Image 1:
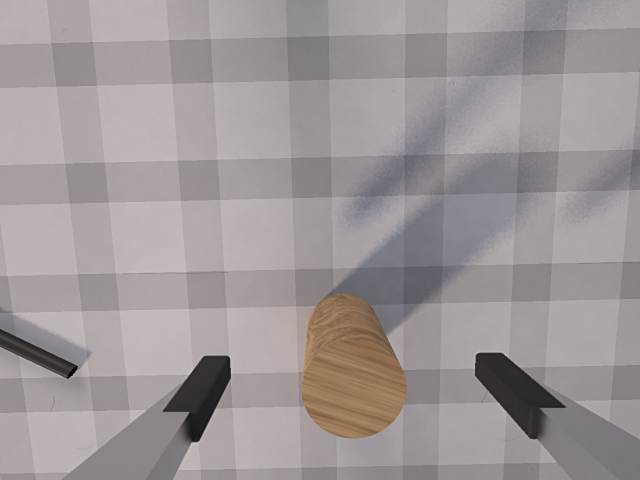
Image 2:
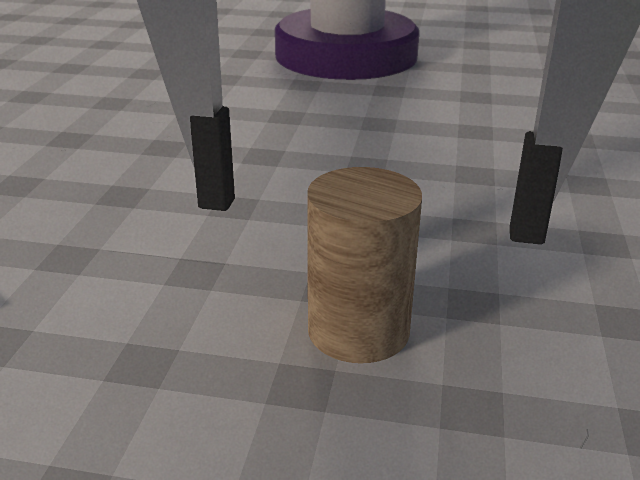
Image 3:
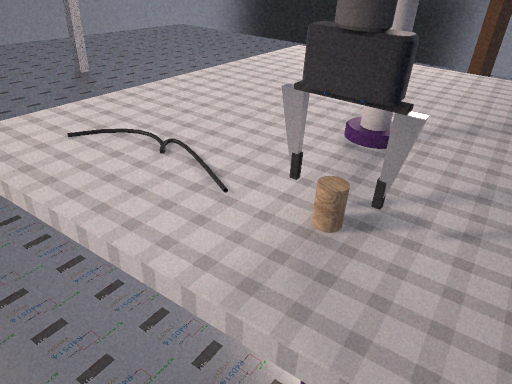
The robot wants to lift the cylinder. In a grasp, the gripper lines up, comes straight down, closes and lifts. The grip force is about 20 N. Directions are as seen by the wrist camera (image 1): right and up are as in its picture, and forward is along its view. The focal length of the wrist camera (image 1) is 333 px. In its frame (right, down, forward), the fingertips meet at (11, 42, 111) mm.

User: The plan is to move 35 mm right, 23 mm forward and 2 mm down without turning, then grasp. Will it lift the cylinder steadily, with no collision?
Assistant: No

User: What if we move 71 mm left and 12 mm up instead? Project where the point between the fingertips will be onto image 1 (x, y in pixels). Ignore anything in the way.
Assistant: (140, 330)

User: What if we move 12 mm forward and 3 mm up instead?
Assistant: (349, 347)

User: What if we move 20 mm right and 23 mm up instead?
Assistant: (412, 296)

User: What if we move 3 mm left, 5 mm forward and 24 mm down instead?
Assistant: (343, 429)
